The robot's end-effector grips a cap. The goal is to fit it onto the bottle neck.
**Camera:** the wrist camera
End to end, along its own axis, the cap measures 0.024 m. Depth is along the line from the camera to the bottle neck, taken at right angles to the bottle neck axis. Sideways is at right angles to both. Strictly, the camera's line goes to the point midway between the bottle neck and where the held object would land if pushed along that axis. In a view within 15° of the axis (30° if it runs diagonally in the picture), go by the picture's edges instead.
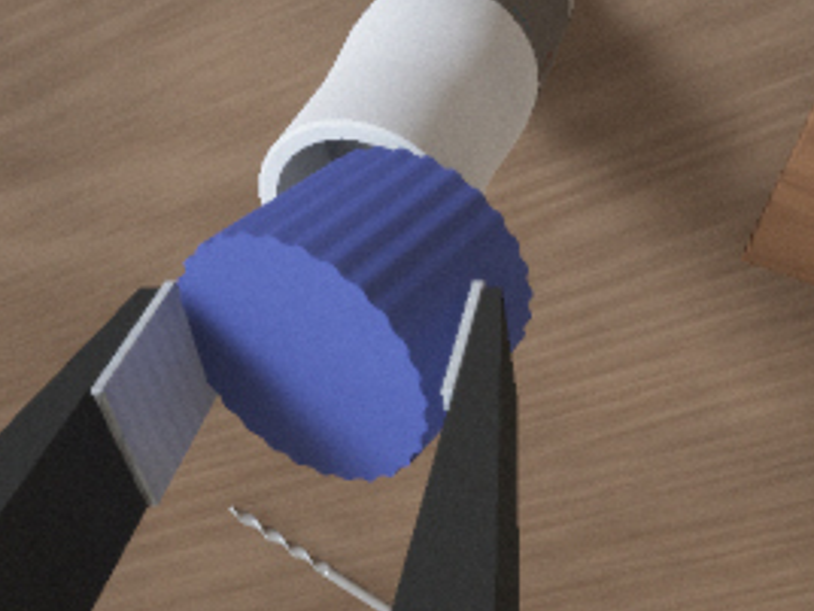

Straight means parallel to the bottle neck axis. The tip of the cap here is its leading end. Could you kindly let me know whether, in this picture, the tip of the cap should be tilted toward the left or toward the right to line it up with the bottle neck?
The tip should be tilted toward the left.
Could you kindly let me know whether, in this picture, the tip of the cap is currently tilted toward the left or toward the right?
The tip is tilted toward the right.
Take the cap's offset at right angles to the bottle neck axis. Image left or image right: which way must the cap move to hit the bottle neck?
Image left
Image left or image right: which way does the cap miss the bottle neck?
Image right
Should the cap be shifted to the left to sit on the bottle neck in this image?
Yes
